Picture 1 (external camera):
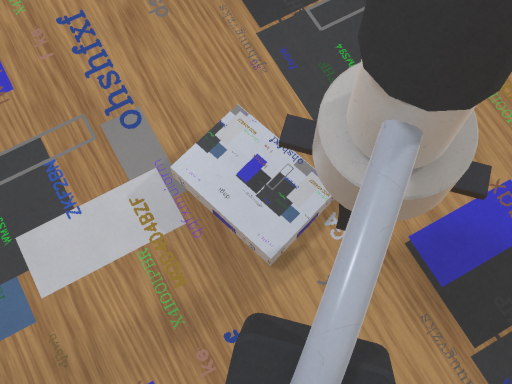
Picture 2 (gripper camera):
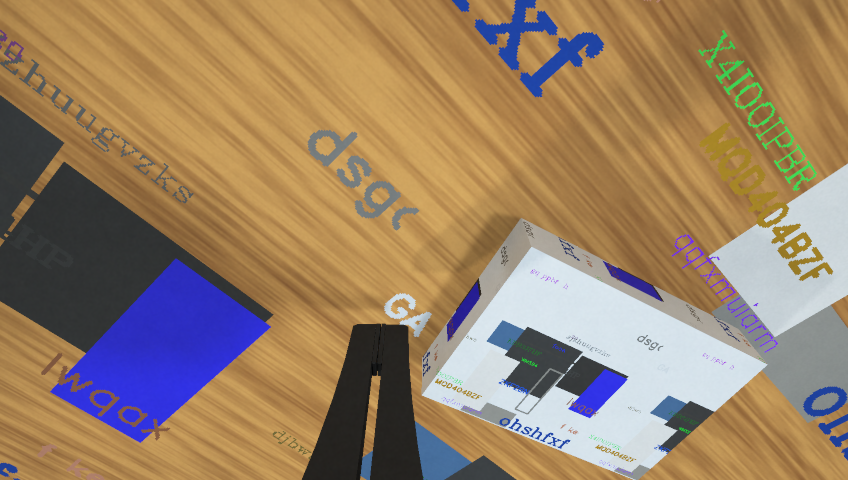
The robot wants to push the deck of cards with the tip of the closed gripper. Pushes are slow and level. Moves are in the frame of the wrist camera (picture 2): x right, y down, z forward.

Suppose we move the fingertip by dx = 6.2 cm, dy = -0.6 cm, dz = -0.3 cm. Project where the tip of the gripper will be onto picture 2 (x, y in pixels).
[593, 311]

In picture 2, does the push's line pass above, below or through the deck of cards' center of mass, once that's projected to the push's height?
Above it

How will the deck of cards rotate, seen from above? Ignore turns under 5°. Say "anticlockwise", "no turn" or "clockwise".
clockwise
